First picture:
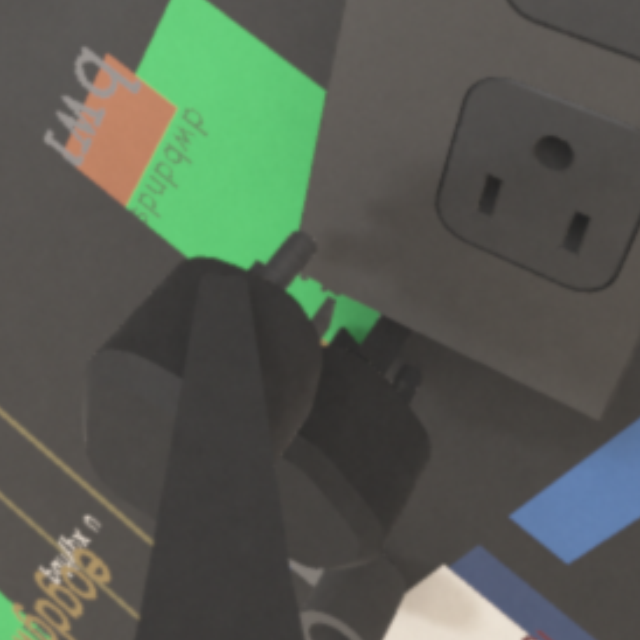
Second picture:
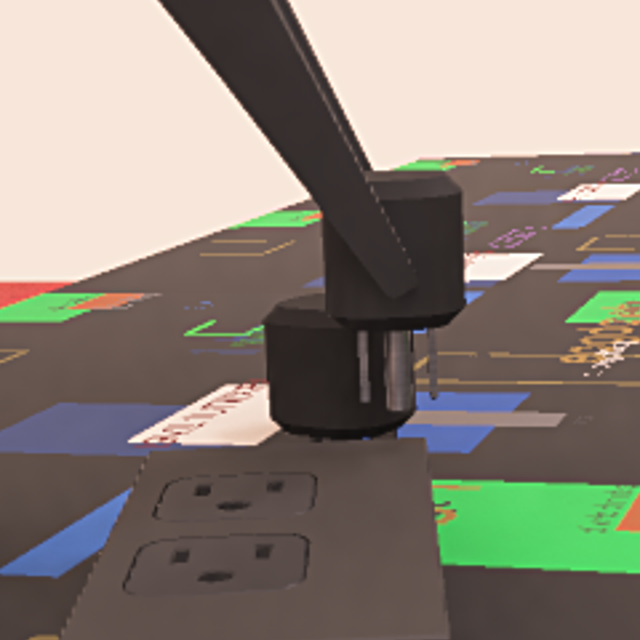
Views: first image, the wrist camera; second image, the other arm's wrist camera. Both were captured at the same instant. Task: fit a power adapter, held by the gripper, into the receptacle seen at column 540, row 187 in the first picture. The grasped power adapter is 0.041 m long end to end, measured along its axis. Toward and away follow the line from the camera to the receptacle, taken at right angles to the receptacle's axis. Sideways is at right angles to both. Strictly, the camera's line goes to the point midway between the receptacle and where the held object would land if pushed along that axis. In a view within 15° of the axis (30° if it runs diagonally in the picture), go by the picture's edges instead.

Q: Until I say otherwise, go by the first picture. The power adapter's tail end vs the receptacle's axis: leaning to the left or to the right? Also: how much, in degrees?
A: left, 0.2°
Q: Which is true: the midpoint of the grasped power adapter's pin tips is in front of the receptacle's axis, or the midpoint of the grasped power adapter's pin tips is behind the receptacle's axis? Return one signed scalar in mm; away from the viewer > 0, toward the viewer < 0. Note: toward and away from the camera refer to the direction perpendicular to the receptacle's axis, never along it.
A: +31.9
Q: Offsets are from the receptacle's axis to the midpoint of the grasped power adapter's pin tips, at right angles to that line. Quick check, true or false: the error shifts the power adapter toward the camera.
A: False
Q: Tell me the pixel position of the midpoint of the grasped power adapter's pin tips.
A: [298, 268]
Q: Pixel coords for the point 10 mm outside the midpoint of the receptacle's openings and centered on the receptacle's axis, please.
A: [518, 228]
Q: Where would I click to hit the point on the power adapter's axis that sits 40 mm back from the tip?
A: [153, 453]
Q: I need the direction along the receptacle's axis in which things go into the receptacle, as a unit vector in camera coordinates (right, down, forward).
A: [0.50, -0.45, 0.74]
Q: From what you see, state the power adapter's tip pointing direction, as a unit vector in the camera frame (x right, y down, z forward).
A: [0.51, -0.46, 0.73]
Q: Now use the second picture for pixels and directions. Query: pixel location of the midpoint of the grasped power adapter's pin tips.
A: [400, 403]
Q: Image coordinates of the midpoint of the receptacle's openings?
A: [237, 495]
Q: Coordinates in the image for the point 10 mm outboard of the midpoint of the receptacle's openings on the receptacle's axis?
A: [232, 439]
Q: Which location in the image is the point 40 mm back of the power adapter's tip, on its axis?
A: [390, 181]
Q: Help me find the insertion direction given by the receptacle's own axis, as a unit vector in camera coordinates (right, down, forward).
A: [0.06, 0.95, 0.30]
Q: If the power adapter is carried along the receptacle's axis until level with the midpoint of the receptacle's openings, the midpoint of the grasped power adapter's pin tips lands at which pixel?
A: [402, 450]
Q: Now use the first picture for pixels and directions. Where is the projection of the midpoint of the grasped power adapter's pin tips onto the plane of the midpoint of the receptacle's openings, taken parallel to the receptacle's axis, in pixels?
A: [324, 236]
